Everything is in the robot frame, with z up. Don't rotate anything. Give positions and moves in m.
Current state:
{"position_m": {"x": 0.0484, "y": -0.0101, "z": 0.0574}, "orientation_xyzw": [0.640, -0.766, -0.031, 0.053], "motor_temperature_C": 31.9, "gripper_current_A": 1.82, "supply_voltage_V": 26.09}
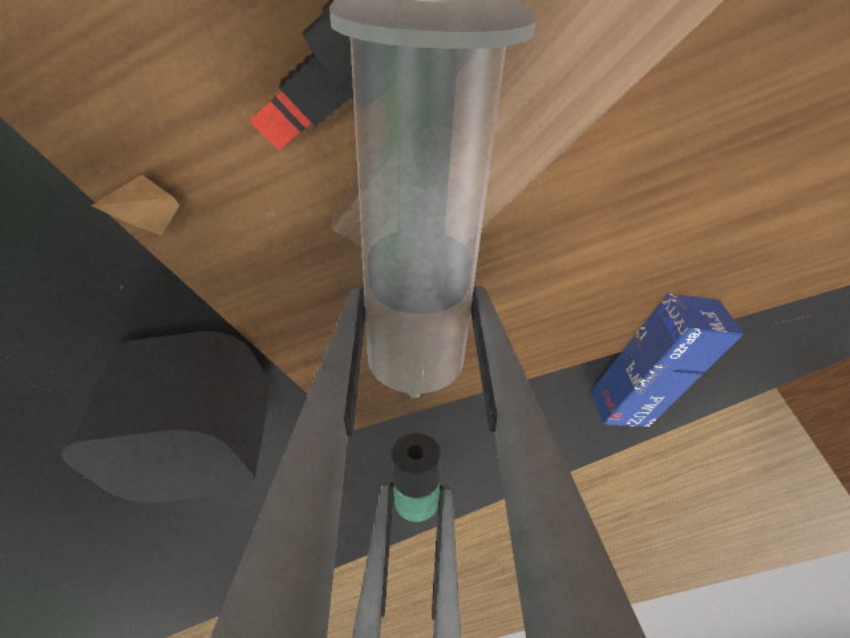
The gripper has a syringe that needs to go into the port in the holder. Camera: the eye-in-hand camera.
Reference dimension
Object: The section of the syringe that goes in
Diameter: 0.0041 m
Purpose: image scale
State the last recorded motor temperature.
31.9 C
